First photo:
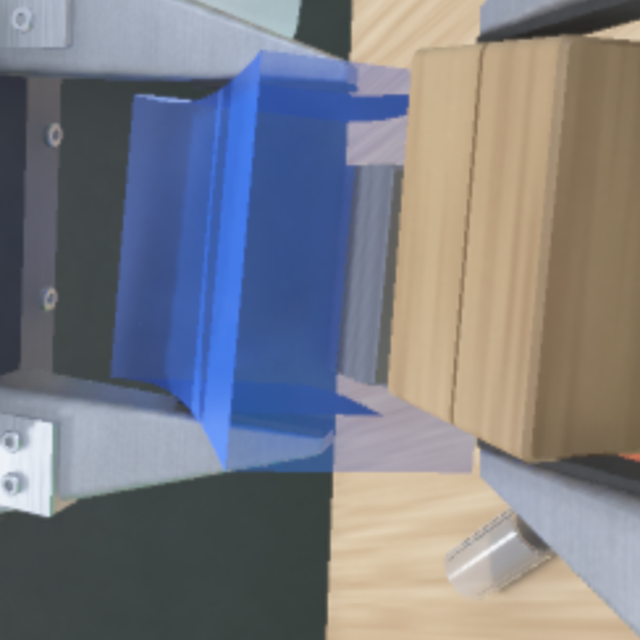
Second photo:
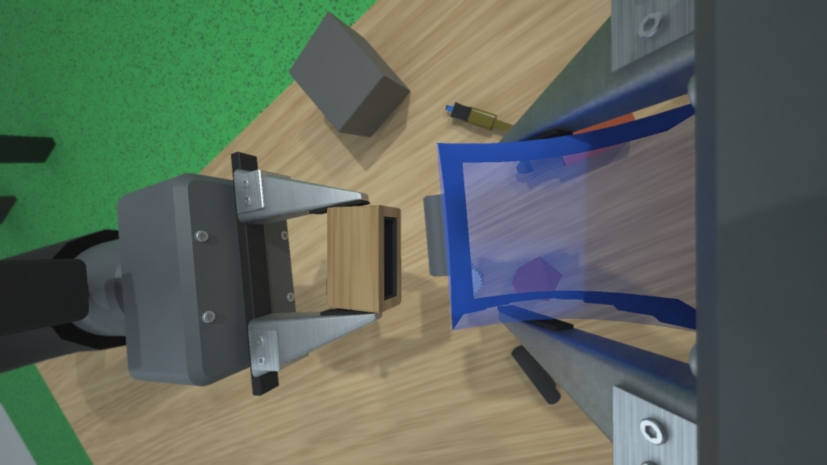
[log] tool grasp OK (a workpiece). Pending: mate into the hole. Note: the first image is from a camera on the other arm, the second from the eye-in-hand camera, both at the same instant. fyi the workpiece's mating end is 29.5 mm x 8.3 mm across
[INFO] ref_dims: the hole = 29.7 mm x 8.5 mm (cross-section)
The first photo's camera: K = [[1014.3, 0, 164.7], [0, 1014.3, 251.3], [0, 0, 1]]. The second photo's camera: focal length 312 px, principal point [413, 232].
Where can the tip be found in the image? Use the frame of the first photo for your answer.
[411, 278]
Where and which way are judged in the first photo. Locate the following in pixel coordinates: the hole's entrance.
[468, 226]
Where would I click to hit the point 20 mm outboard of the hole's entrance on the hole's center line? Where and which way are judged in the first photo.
[378, 210]
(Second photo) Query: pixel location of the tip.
[429, 235]
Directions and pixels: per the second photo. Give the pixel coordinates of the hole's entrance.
[390, 257]
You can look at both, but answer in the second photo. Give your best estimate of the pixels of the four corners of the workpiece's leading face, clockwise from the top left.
[422, 198], [429, 199], [435, 270], [429, 274]
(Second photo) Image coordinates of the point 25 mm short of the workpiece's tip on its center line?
[497, 230]
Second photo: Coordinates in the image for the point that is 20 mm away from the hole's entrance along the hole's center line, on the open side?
[439, 259]
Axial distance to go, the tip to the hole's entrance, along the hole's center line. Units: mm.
15.2 mm
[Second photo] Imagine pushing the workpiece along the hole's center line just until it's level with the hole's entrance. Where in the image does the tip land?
[393, 235]
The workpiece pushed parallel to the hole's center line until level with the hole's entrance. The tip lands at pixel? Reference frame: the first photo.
[482, 298]
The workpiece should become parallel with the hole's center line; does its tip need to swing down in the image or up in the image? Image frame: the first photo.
Down
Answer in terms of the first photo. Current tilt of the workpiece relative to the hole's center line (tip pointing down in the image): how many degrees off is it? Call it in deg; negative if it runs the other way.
-3.3
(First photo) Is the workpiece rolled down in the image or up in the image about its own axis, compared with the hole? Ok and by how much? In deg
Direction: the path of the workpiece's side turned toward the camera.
3.6° up
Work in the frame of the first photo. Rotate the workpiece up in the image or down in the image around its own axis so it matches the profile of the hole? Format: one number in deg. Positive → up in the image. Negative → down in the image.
-3.6
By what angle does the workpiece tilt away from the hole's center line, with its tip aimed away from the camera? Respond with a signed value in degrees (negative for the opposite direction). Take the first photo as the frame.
-4.1
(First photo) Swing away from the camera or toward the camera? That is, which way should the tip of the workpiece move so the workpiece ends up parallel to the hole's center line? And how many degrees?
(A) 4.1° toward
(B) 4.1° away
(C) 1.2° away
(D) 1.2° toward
B
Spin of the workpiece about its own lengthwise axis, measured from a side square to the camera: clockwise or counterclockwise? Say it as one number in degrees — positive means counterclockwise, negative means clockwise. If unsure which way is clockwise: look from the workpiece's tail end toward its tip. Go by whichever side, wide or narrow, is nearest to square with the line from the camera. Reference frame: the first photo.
-5.4
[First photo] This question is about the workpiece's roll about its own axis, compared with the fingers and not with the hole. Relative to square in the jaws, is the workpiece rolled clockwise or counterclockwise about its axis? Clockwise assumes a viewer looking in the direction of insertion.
Counterclockwise
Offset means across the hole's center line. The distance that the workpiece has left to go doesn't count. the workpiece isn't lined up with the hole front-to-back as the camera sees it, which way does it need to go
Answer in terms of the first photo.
forward, toward the camera
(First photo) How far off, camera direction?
4.4 mm too far from the camera.
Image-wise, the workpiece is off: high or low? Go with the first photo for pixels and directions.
Low
